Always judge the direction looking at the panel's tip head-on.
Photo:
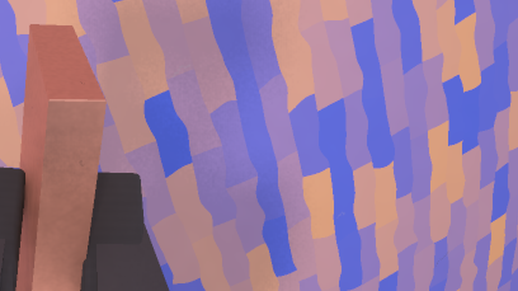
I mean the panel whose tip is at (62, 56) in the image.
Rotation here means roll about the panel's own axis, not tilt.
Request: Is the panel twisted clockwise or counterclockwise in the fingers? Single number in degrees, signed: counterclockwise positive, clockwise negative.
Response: 8
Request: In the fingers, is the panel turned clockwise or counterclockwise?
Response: counterclockwise
